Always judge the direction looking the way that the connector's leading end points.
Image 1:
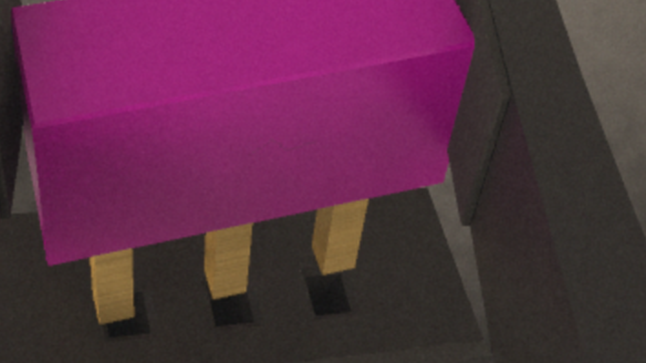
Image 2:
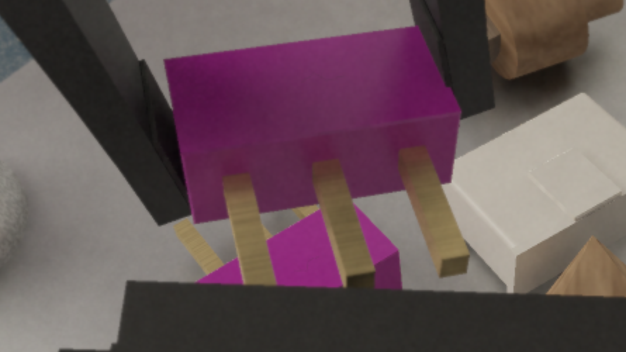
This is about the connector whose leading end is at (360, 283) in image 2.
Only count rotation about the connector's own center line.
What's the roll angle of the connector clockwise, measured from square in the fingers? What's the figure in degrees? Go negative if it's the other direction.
-15
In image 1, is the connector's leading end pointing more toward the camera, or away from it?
Away
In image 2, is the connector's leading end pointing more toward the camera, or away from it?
Toward
